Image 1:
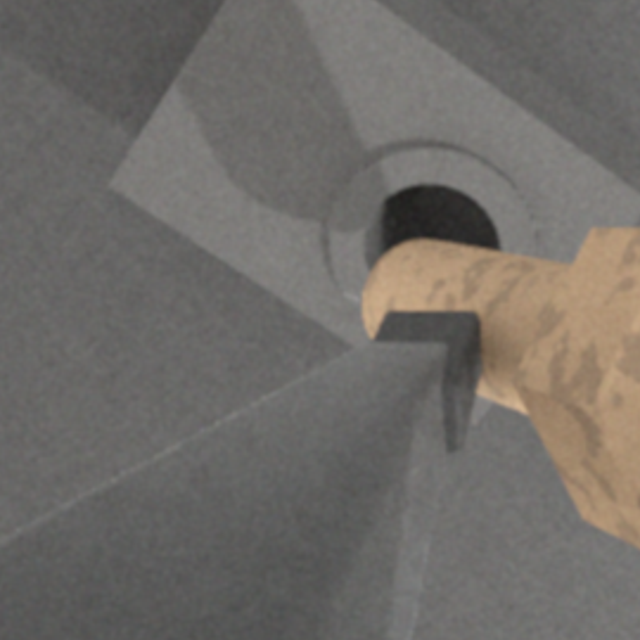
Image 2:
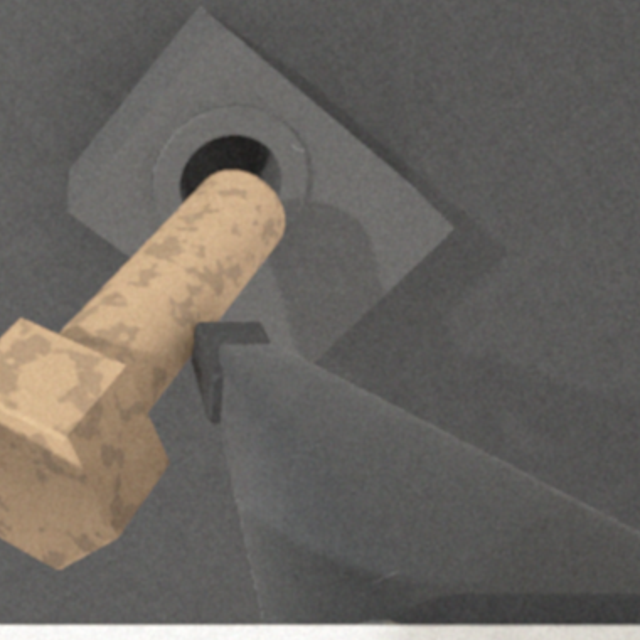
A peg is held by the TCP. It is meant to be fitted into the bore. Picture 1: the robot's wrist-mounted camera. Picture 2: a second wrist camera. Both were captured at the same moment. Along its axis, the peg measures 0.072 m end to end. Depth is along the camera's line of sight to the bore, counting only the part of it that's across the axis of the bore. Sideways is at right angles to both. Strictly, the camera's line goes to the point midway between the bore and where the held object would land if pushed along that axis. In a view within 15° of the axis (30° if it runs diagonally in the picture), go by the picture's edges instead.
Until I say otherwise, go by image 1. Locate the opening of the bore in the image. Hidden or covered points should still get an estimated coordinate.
x=432, y=249
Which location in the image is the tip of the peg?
x=419, y=302
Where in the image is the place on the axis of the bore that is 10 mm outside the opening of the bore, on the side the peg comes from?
x=422, y=272
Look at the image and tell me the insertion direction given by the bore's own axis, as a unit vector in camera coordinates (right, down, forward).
[-0.02, -0.36, 0.93]
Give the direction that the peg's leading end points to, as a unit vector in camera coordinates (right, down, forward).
[-0.53, -0.12, 0.84]
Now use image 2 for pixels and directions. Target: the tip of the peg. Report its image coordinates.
x=242, y=210
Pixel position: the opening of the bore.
x=230, y=184
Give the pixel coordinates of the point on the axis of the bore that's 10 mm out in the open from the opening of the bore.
x=238, y=202
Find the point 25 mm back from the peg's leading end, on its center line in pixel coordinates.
x=178, y=284
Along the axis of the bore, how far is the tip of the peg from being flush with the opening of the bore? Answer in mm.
18.1 mm
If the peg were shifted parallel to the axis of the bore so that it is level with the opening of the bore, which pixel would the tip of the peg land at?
x=227, y=178
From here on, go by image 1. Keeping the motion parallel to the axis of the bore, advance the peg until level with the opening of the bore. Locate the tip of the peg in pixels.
x=437, y=258
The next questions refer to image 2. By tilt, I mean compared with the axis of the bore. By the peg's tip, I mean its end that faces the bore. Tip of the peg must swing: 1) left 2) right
1
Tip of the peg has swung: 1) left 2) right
2
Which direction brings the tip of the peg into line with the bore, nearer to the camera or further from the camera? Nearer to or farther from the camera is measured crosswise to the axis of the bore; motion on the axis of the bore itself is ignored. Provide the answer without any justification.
further
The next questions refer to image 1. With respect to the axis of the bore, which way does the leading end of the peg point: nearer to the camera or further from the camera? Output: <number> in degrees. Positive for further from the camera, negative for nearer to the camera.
+25
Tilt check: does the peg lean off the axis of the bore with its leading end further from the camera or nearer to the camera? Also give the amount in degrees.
further, 25°
